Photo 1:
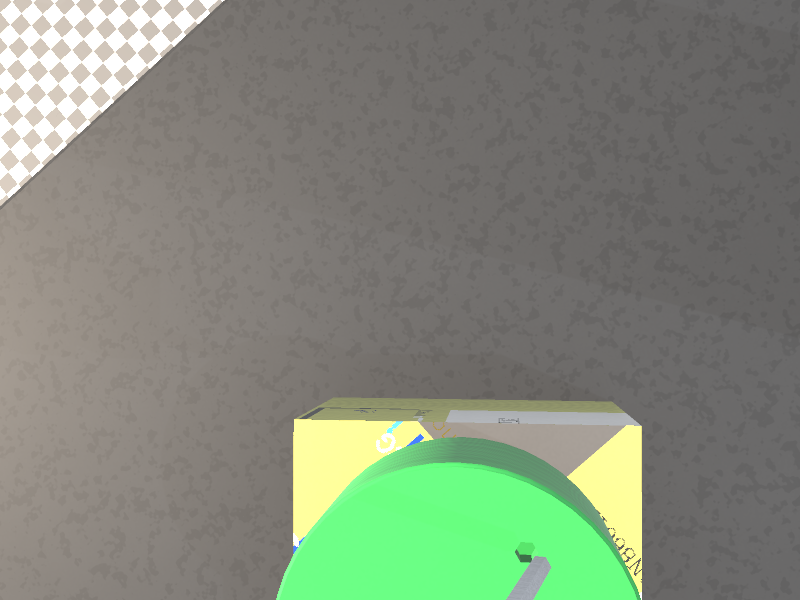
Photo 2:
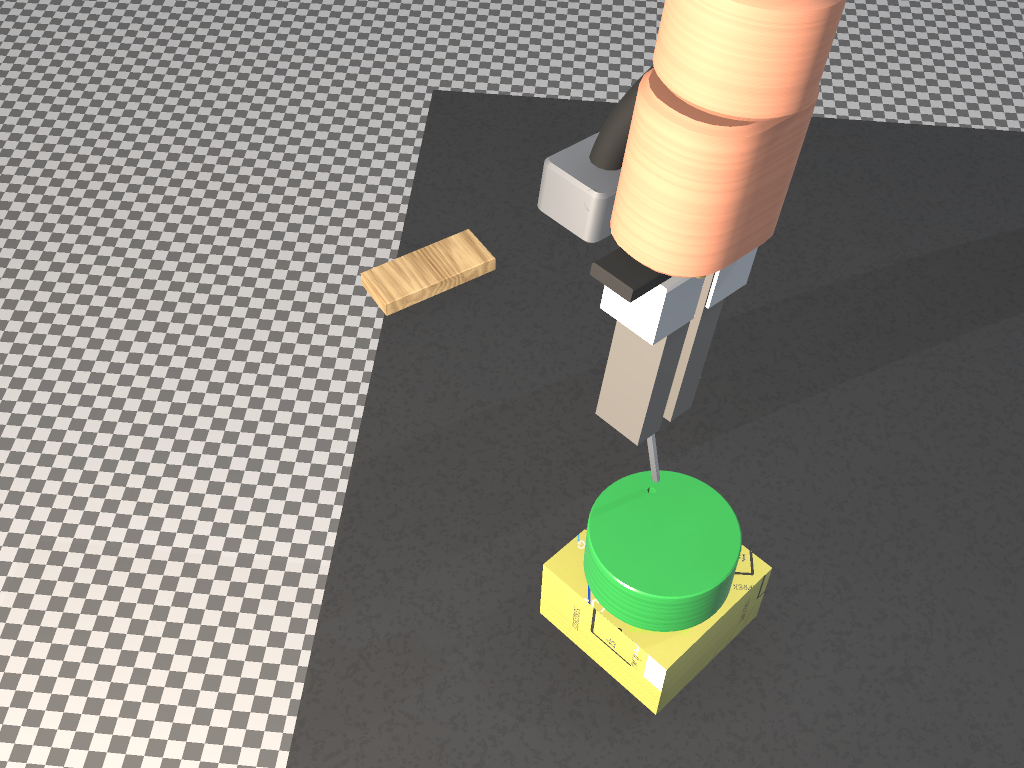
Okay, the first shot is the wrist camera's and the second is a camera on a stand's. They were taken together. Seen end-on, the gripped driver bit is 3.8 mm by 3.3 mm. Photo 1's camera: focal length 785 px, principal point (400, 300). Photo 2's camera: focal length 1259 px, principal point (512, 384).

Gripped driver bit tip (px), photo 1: (540, 565)
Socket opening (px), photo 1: (526, 552)
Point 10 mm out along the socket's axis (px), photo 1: (528, 571)
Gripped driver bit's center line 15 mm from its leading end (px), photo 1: (523, 594)
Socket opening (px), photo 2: (651, 490)
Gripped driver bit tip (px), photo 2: (656, 479)
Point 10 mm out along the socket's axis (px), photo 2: (653, 477)
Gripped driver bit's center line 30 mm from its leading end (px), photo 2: (652, 447)
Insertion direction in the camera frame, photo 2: [-0.02, 0.65, 0.76]
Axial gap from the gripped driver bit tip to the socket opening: 7 mm
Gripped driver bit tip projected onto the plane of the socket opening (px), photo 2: (654, 488)
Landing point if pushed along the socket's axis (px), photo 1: (538, 553)
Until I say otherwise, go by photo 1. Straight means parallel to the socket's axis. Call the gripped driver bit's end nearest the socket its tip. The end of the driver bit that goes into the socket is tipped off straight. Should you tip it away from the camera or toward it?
toward
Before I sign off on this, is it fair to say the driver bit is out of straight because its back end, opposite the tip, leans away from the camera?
No
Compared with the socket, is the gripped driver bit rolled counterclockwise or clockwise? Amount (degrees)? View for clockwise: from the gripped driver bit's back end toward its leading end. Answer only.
0.0°
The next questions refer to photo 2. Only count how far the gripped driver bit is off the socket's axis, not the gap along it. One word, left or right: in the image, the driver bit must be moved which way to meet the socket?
left
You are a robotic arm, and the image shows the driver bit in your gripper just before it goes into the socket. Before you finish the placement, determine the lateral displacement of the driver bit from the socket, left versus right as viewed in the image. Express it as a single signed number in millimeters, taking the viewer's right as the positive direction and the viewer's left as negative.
+1 mm
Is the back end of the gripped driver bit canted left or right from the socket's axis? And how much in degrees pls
Left, 8.0°
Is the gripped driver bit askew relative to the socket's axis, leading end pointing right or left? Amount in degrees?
Right, 8.0°
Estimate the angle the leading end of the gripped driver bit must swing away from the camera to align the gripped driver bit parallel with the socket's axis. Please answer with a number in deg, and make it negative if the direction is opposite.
-10.6
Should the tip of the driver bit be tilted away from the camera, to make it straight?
No
